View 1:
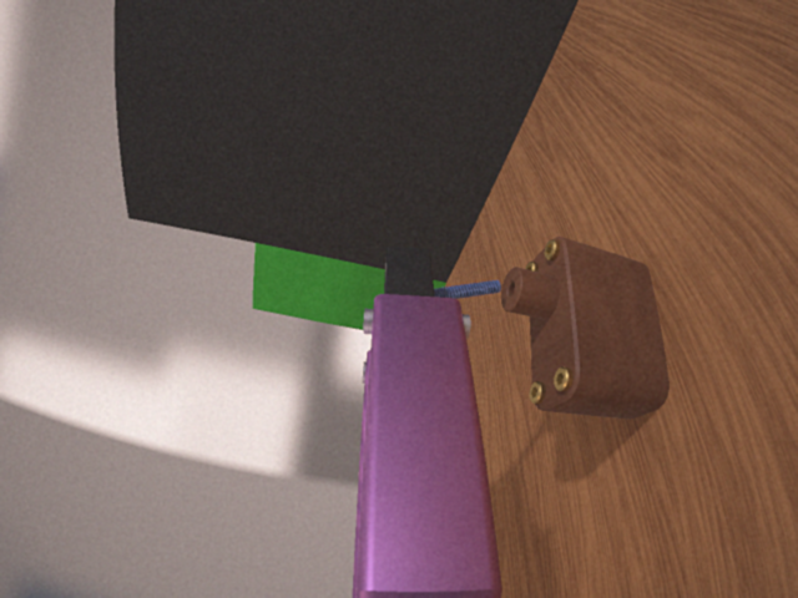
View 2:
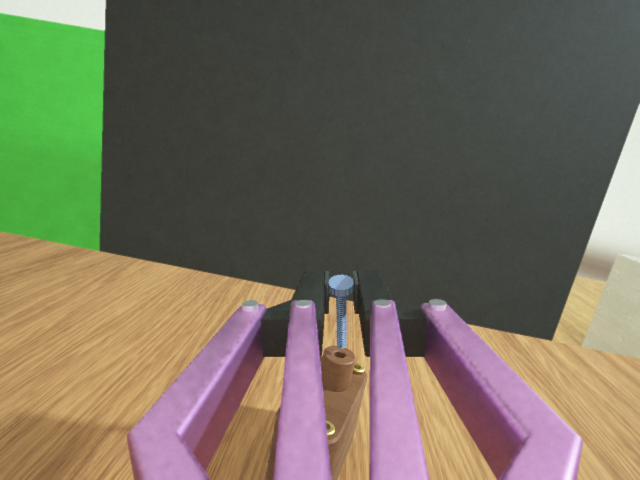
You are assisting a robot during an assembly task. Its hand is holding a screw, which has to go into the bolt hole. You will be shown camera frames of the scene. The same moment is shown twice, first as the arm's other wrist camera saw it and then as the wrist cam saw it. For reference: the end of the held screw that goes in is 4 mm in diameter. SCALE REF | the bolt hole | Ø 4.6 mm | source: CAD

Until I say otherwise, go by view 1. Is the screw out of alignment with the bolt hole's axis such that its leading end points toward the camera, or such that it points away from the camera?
away
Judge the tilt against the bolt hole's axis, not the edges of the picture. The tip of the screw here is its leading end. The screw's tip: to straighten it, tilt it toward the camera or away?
Toward, by 6°.
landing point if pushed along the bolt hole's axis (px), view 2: [339, 354]
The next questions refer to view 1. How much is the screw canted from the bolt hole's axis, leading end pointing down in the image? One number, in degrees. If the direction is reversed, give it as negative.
-18
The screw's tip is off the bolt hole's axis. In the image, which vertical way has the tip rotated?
Up
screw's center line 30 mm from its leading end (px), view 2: [341, 286]
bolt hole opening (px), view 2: [339, 354]
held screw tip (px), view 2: [341, 345]
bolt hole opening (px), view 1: [510, 288]
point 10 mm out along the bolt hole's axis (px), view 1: [479, 281]
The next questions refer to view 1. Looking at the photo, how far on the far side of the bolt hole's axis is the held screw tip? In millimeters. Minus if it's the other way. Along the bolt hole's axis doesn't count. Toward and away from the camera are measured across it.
-0.1
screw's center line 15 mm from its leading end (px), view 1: [451, 293]
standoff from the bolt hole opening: 4.0 mm
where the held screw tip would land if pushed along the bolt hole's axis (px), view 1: [510, 289]
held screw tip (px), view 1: [498, 286]
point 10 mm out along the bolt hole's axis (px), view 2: [344, 332]
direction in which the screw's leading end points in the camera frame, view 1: [0.96, -0.13, 0.24]
